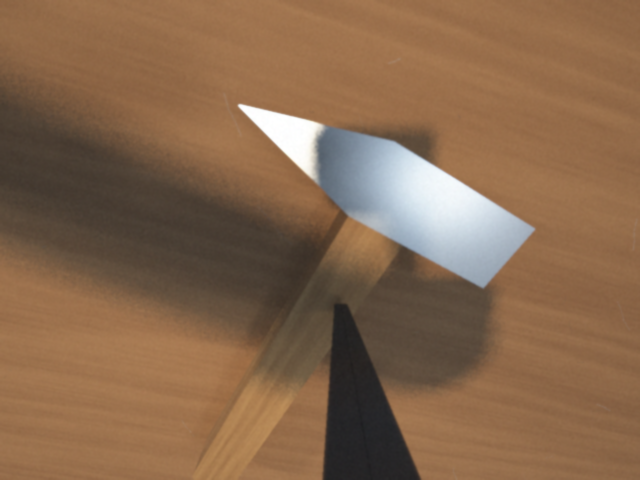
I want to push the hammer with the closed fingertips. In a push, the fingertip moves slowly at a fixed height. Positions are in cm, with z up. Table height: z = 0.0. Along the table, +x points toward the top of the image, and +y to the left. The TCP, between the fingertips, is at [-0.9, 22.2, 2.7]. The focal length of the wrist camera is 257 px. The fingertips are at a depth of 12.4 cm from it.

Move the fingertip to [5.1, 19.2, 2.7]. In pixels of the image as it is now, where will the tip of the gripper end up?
[419, 182]

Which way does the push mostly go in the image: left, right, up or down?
up

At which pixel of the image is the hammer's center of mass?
[385, 220]

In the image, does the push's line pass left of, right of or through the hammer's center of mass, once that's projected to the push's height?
Through it

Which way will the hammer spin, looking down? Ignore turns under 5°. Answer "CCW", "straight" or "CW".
straight
